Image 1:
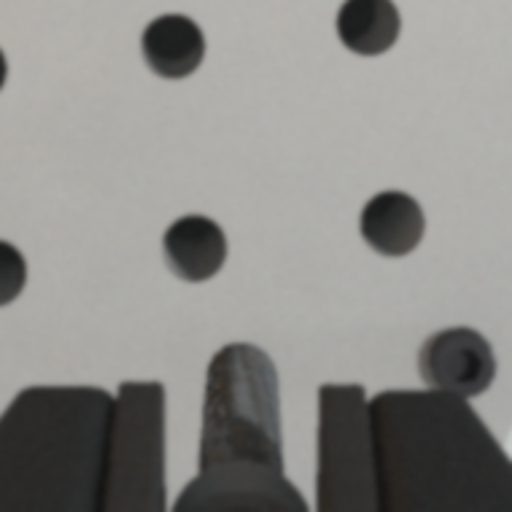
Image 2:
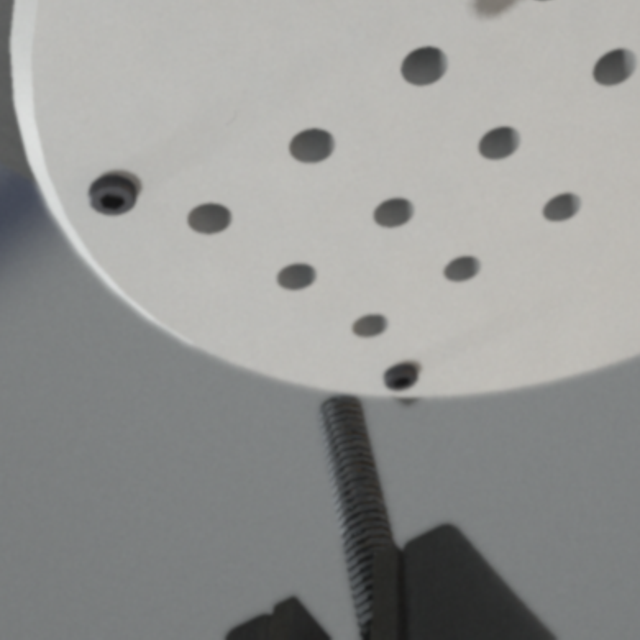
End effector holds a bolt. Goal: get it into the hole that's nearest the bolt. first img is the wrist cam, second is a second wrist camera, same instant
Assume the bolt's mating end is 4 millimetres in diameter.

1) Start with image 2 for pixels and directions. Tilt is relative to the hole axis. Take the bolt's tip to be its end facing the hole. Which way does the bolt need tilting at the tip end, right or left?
Right

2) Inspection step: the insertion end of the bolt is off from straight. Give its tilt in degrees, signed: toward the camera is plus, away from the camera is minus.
-2°

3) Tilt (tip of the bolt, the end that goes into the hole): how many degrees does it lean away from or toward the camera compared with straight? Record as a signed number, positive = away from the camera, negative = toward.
2°

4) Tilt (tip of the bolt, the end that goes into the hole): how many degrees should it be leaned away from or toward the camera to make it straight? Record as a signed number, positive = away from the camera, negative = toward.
-2°

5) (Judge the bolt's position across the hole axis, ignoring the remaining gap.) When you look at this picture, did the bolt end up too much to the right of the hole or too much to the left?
left

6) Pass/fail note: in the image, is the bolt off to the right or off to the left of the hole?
Off to the left

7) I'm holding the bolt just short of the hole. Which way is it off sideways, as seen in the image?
Left.

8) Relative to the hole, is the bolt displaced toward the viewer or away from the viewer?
Away from the viewer
